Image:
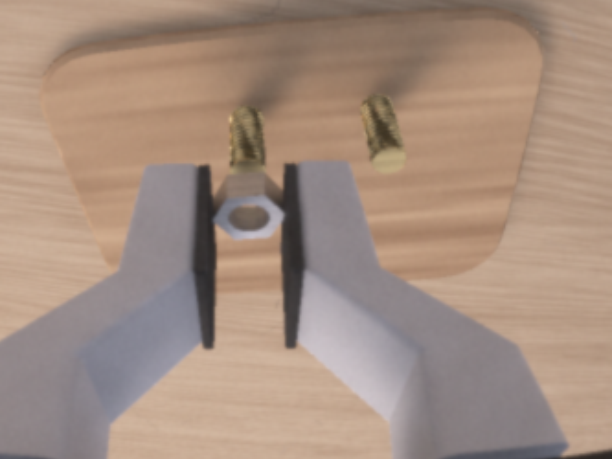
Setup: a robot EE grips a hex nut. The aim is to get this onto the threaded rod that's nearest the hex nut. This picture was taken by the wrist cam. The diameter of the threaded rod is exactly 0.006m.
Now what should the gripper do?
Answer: It's lined up and straight, so slide it straight on.
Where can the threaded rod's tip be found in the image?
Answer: (247, 173)
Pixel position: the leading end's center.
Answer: (248, 193)
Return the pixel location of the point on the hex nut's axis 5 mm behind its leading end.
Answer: (249, 217)
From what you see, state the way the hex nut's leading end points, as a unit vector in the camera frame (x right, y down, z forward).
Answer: [0.05, -0.74, 0.67]
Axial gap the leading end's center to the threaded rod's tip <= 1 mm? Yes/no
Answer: No
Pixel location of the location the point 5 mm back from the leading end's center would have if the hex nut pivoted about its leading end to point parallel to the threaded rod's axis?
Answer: (249, 217)
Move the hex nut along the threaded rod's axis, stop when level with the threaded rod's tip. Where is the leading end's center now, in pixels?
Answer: (248, 172)
